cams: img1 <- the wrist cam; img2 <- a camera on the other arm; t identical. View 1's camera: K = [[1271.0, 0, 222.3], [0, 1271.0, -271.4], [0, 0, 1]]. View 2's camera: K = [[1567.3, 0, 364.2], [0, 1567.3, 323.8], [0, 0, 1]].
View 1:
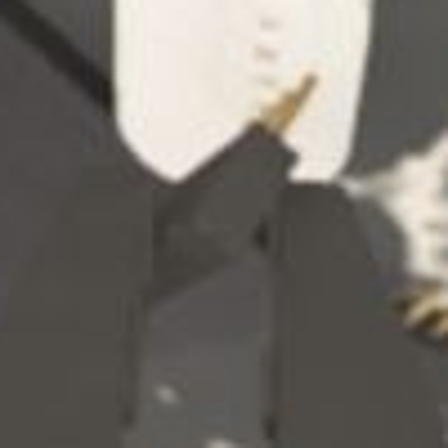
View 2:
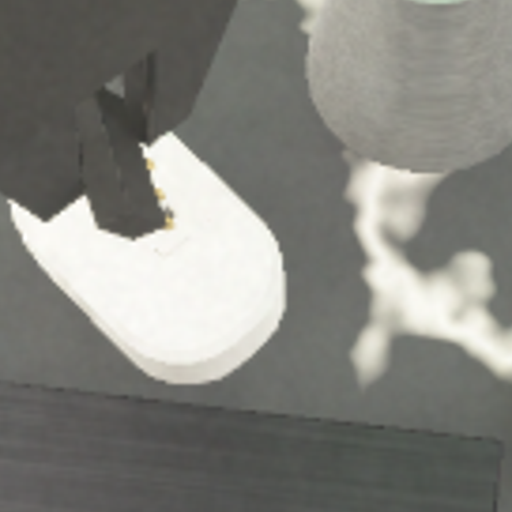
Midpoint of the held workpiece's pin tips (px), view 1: (281, 101)

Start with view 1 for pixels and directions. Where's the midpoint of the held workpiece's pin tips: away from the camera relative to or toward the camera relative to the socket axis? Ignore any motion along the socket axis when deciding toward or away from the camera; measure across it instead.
Away

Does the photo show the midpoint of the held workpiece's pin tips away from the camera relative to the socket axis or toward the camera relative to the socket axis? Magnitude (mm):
Away, 2.9 mm
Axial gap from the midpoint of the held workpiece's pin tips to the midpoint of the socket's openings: 1.7 mm
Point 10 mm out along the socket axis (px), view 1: (254, 144)
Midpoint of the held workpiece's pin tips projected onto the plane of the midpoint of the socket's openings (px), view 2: (157, 186)
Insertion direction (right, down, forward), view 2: [0.00, 0.34, 0.94]
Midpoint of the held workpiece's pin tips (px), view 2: (156, 181)
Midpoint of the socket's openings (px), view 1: (266, 70)

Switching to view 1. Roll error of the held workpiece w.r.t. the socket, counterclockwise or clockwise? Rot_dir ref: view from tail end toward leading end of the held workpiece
Clockwise

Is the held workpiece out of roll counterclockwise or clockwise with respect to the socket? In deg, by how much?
Clockwise, 26°
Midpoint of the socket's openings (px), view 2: (134, 182)

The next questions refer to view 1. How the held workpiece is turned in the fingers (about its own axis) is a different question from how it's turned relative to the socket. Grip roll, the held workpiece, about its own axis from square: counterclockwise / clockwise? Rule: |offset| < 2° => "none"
Clockwise
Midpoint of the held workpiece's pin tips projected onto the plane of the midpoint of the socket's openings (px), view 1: (283, 89)
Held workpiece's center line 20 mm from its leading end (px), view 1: (191, 236)
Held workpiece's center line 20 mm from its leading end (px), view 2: (103, 158)

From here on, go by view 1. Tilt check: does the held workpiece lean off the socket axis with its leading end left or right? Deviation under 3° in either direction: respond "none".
Right

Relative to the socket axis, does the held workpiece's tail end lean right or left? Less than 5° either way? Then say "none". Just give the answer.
Left
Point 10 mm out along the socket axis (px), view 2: (126, 155)

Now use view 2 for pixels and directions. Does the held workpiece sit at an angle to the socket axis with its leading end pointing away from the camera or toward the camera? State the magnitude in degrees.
Away, 9°

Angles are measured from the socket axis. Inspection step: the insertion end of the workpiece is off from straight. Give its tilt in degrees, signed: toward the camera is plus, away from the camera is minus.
-9°
